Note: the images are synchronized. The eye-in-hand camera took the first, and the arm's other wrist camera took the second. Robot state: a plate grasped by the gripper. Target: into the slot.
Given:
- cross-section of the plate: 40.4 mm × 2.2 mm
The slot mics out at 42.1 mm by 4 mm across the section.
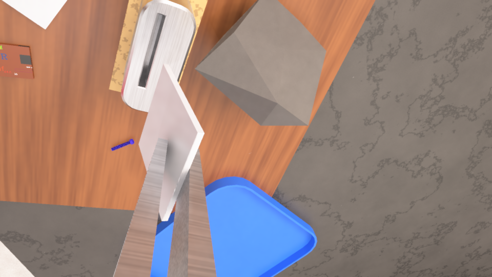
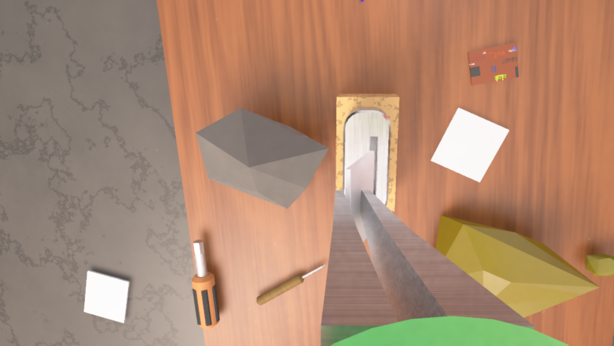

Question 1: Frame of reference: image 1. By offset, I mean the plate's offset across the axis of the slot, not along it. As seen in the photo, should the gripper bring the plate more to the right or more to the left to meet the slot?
It should bring it more to the left.
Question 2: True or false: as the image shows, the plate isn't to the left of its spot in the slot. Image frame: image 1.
True
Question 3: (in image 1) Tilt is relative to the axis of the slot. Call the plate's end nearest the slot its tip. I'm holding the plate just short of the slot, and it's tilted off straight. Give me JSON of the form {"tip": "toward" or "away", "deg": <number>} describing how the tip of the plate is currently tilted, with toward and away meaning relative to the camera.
{"tip": "toward", "deg": 3}
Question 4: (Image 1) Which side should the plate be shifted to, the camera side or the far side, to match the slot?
The camera side, 2.2 mm.
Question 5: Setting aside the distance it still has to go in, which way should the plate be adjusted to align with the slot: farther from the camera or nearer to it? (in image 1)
Nearer
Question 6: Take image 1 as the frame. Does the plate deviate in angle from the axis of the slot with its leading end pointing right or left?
Left
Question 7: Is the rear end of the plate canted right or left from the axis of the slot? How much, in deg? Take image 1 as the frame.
13 degrees right
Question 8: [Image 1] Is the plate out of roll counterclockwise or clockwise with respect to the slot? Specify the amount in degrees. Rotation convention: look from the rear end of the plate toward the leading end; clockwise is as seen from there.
0 degrees
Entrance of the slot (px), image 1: (151, 53)
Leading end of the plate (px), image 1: (152, 106)
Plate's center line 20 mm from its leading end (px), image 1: (164, 136)
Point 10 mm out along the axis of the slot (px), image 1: (151, 61)
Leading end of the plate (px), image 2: (371, 190)
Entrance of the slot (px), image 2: (373, 171)
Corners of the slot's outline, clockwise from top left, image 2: (370, 137), (377, 137), (375, 204), (368, 203)
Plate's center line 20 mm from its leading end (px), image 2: (361, 201)
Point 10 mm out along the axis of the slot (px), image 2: (373, 175)
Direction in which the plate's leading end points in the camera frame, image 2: [0.36, -0.22, 0.91]
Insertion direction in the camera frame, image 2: [0.14, -0.23, 0.96]
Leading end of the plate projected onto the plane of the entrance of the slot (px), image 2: (370, 168)
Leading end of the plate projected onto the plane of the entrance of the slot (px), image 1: (153, 57)
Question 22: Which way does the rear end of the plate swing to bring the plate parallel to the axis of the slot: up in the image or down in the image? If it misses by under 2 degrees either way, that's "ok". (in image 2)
ok
